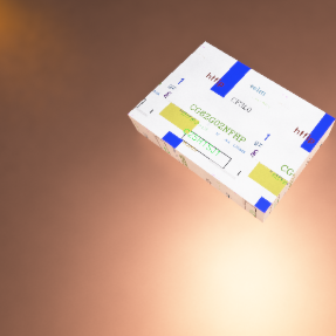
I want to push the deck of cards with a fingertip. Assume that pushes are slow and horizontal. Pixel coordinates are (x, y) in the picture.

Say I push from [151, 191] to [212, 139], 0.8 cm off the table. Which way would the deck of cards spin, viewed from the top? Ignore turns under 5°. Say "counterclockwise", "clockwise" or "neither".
neither
